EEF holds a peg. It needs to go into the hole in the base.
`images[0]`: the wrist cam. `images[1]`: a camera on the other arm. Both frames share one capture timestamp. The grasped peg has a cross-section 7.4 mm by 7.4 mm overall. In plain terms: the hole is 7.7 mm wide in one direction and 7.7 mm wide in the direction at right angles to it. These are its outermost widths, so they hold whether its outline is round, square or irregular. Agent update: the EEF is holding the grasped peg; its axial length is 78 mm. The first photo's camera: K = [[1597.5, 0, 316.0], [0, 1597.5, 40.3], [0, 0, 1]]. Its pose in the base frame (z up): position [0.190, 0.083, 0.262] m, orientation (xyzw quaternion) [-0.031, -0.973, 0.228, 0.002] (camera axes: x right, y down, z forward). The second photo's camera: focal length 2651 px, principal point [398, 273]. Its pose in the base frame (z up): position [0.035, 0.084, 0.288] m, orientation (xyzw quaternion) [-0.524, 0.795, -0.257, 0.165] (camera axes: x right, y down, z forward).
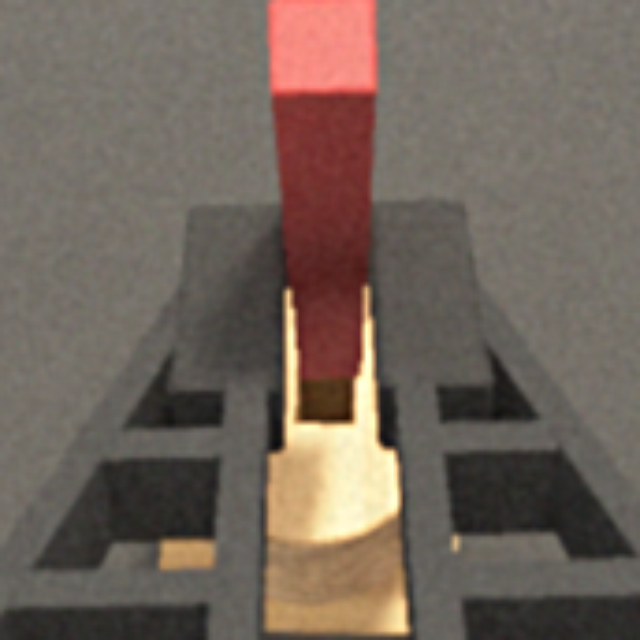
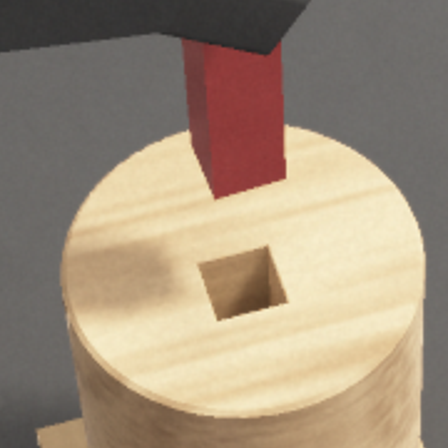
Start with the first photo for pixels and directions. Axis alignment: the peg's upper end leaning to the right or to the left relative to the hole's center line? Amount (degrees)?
0 degrees
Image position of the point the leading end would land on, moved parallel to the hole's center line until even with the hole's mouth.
[330, 391]
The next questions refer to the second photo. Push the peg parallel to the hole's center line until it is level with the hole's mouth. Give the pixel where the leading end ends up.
[246, 285]
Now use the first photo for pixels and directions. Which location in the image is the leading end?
[329, 346]
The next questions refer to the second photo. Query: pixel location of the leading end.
[238, 163]
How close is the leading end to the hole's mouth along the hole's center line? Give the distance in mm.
21 mm
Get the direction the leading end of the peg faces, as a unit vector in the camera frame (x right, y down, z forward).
[-0.01, 0.58, 0.81]
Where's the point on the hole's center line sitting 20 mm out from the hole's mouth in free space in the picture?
[234, 164]
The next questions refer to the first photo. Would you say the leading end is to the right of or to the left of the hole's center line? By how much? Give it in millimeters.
1 mm right
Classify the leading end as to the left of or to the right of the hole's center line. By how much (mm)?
1 mm right
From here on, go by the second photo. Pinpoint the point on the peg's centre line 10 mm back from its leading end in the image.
[234, 97]
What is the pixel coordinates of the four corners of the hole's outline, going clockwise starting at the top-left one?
[197, 263], [267, 245], [288, 302], [216, 320]
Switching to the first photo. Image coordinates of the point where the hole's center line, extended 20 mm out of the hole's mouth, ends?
[324, 351]
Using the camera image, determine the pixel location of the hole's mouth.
[325, 394]
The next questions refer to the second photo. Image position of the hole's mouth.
[242, 282]
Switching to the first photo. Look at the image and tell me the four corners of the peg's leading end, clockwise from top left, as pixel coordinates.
[296, 316], [360, 314], [362, 378], [297, 379]
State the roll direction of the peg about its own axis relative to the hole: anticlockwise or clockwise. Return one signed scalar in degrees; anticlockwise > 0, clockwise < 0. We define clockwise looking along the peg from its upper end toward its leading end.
3
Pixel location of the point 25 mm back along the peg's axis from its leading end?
[328, 278]
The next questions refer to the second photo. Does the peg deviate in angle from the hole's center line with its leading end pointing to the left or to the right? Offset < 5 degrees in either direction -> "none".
none
